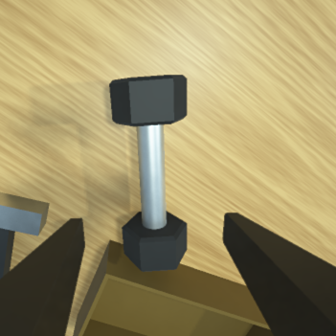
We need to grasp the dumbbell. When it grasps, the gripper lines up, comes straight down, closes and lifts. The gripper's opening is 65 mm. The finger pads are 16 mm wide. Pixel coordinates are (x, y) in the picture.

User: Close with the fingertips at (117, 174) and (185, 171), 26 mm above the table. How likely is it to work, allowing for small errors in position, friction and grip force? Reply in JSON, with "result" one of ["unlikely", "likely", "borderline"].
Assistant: {"result": "likely"}
